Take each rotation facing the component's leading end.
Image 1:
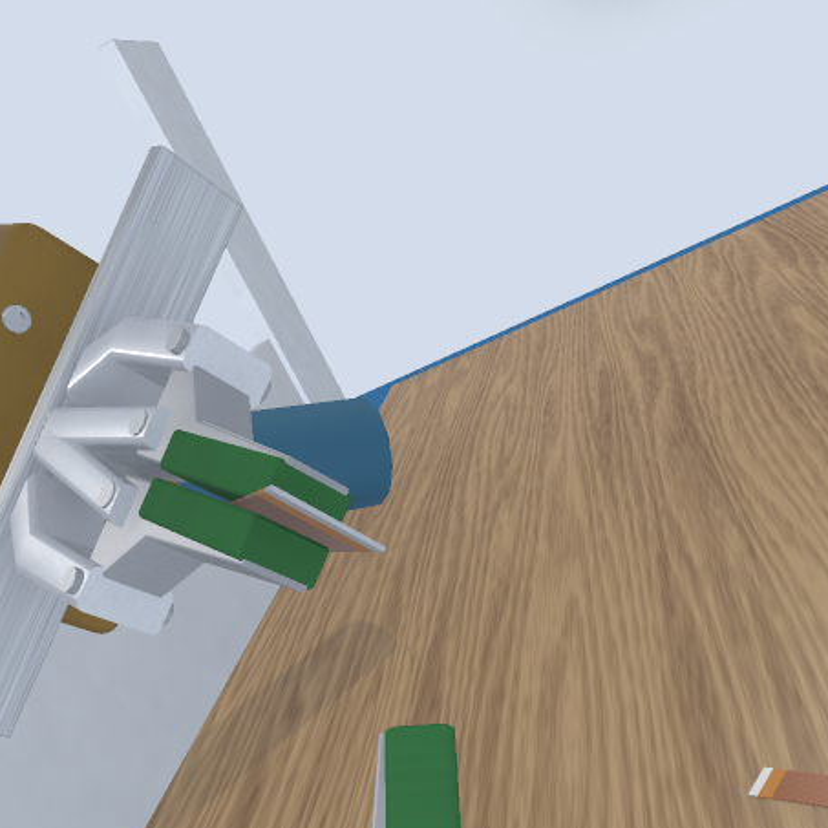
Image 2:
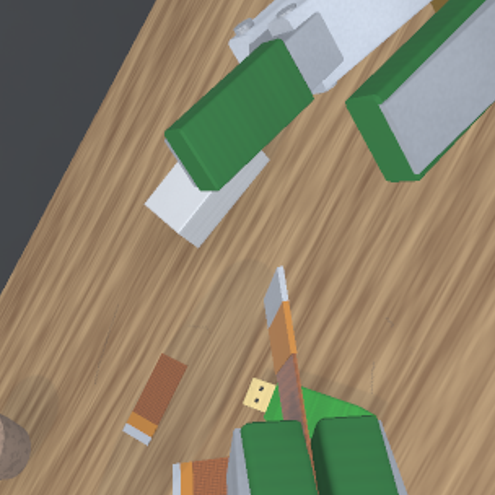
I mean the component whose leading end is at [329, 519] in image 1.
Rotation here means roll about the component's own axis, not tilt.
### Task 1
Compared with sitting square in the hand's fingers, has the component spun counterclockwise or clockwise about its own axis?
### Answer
Clockwise

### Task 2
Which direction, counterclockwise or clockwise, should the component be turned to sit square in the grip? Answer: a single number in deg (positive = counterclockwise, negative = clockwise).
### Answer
4

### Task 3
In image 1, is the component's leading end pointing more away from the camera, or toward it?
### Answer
Toward
